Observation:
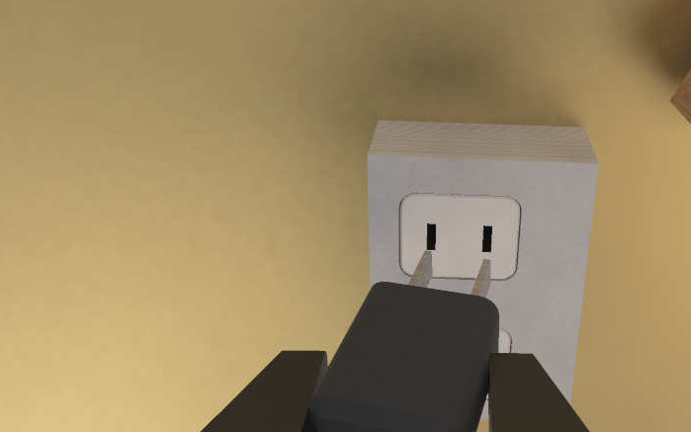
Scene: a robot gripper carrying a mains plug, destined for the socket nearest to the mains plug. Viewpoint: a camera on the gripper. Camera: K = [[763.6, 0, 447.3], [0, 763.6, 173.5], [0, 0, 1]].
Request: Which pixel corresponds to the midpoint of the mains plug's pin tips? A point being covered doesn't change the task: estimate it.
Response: (458, 266)
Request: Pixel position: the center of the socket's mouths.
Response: (459, 238)
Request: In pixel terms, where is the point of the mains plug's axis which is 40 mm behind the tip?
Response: (399, 409)
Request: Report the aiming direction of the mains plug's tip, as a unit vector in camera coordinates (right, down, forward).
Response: [0.26, -0.50, 0.83]
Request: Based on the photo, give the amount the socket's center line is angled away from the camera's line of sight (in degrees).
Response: 29 deg
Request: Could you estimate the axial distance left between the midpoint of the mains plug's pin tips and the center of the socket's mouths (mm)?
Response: 13.3 mm
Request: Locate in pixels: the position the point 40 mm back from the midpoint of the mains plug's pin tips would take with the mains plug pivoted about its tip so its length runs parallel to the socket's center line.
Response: (454, 393)
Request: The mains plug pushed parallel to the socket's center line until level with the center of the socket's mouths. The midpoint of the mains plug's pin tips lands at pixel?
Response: (458, 235)
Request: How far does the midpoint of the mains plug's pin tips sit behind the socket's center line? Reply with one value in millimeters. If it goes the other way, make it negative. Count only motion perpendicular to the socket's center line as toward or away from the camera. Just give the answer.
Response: -0.6
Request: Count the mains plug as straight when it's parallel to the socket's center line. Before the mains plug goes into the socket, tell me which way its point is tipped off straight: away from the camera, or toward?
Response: Toward
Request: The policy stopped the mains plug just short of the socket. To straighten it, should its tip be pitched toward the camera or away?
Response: Its tip should be pitched away from the camera.
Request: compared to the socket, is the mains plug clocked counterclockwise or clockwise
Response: counterclockwise
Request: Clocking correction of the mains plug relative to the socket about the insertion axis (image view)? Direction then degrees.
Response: CW 2 deg
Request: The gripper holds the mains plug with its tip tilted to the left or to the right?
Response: The tip is tilted to the right.
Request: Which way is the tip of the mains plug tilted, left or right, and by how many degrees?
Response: Right, 13 degrees
